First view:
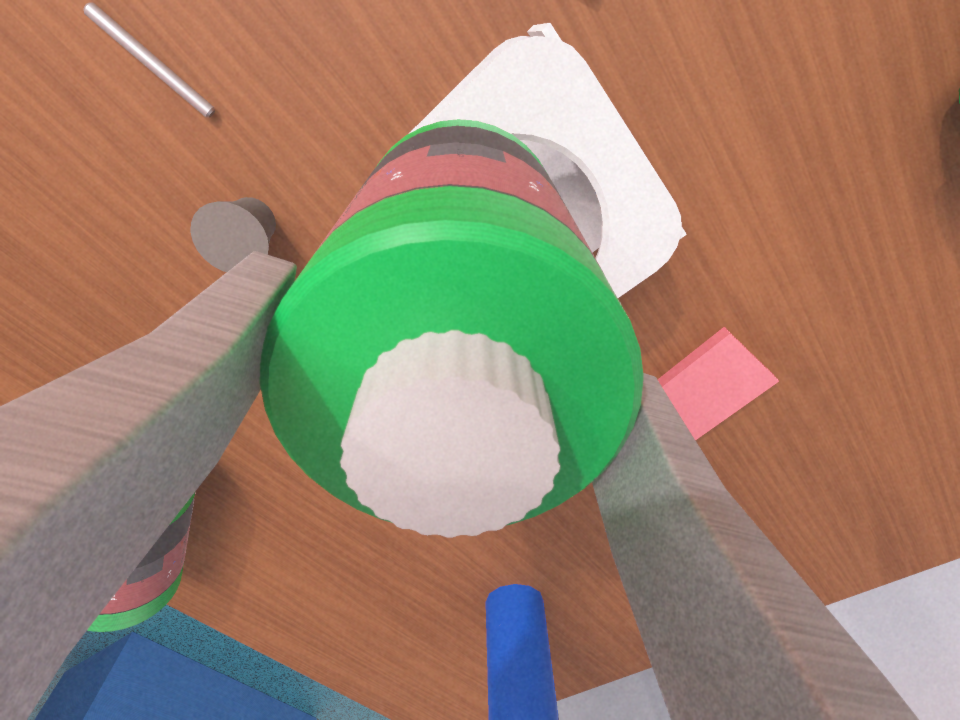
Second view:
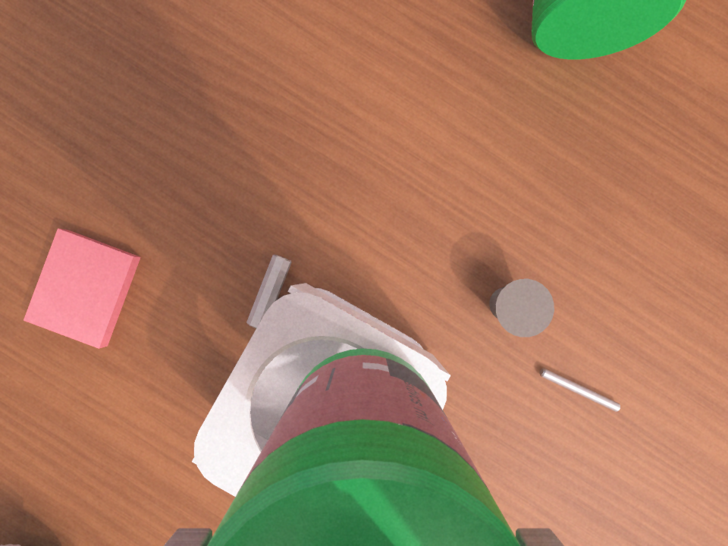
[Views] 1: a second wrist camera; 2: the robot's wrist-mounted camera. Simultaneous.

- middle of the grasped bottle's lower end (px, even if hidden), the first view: (461, 222)
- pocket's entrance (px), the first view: (510, 240)
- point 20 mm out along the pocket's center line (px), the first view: (514, 262)
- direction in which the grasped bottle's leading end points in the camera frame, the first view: [-0.02, -0.54, 0.84]
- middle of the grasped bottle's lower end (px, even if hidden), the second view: (363, 421)
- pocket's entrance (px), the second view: (322, 414)
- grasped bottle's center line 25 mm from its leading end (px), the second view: (363, 448)
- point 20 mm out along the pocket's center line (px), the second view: (316, 433)
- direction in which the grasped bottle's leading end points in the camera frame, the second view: [0.00, 0.00, 1.00]
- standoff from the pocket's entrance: 4 mm
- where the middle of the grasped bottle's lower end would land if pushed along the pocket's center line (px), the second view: (363, 417)
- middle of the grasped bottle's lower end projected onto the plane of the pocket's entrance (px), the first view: (461, 219)
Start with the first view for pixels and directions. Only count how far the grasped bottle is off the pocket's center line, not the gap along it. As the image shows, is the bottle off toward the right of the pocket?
No
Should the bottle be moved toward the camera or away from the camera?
away from the camera
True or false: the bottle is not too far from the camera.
True
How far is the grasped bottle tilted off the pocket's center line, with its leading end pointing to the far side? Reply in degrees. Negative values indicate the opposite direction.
0
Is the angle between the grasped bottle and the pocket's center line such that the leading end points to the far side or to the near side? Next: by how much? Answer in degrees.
0°
